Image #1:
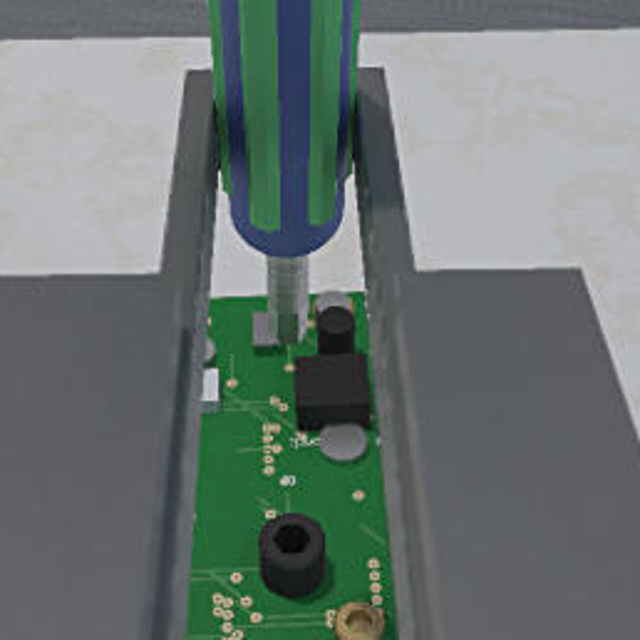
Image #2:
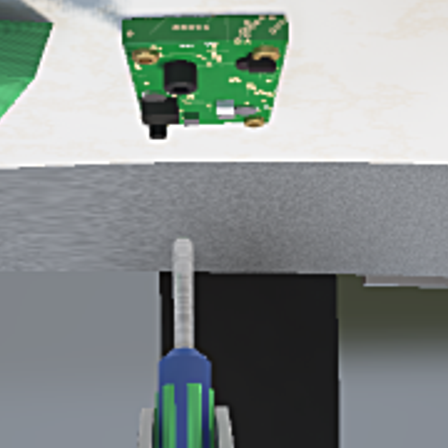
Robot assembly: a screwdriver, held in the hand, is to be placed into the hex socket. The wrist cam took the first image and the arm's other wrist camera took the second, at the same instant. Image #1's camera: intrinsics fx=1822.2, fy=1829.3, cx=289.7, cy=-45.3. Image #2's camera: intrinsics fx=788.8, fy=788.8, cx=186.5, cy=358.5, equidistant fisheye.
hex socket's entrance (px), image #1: (292, 539)
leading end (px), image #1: (288, 329)
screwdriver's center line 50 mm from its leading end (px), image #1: (285, 128)
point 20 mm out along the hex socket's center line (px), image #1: (290, 442)
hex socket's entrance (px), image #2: (180, 89)
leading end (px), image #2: (182, 241)
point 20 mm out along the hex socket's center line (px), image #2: (181, 161)
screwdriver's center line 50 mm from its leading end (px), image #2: (185, 432)
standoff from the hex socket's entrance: 41.1 mm
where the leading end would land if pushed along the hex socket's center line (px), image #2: (180, 90)
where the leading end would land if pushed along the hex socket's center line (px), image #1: (292, 537)

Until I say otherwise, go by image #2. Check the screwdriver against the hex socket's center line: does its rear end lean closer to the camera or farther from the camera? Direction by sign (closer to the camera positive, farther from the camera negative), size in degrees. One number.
19
